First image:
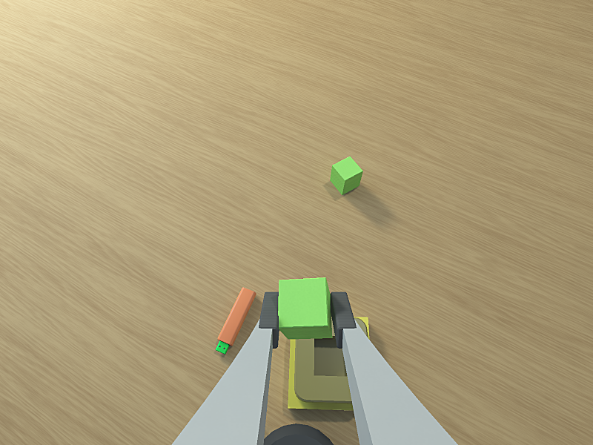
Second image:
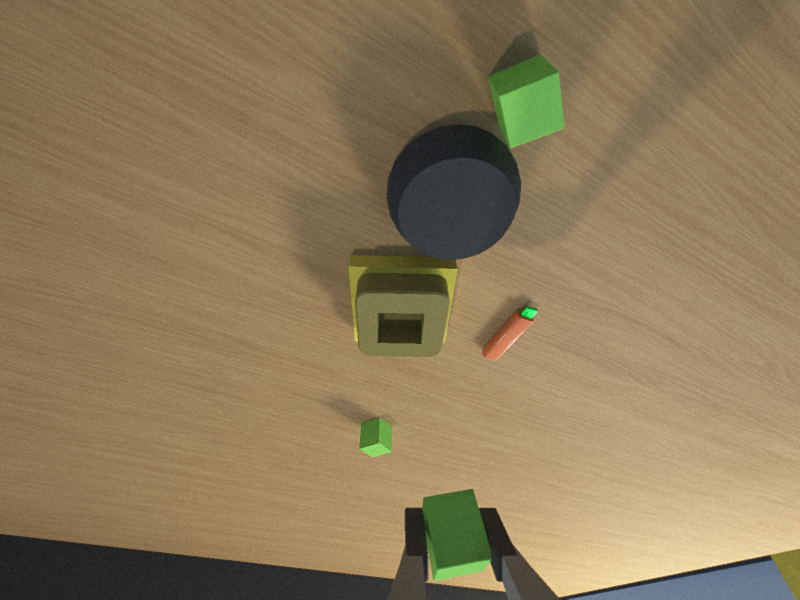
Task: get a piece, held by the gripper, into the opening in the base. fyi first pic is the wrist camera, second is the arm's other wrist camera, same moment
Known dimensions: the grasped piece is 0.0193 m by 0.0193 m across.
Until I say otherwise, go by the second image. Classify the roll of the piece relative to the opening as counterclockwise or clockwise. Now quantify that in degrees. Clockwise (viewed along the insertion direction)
Counterclockwise, 2 deg
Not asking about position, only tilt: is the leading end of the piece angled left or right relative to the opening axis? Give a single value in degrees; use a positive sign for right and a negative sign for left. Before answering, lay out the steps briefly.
Leading end at x=446, y=501
20 mm back along its center line: x=459, y=560
If it were straight, that would be at x=450, y=561
The difference has a component of 8.9 px right
At about 2.82 px/mm, that's 8.9 / 2.82 = 3.2 mm
Its rear end leans asin(3.2 / 20) = 9° that way, so its leading end points left
Answer: -9
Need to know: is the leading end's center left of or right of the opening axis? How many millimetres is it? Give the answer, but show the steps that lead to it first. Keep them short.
Leading end at x=446, y=501, opening at x=400, y=329
Gap along the axis ≈ 86.1 mm
Pushed straight in, it lands at x=432, y=333
Its miss has a component of 32.5 px right
Scale that way ≈ 1.82 px/mm
Offset = 32.5 / 1.82 = 17.9 mm
Answer: Right, 17.9 mm
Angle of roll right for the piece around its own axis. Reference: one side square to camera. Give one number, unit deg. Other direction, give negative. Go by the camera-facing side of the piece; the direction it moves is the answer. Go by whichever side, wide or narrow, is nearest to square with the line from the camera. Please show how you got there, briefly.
Across its leading end, its midline runs from x=422, y=505 to x=469, y=497
Square to the camera, that would run from x=422, y=506 to x=470, y=495
So it's rolled about 9° right
Answer: +9
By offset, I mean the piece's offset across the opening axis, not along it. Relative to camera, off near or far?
Far
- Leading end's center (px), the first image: x=309, y=316
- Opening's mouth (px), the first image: x=333, y=355
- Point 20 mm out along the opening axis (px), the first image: x=336, y=350
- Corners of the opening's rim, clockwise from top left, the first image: x=314, y=335, x=351, y=336, x=353, y=376, x=314, y=375
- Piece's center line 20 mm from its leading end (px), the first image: x=303, y=304
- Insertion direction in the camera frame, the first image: [0.00, 0.48, 0.88]
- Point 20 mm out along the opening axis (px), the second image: x=400, y=358
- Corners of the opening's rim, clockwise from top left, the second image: x=377, y=312, x=424, y=313, x=421, y=343, x=377, y=343
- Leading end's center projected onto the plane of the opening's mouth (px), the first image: x=305, y=348
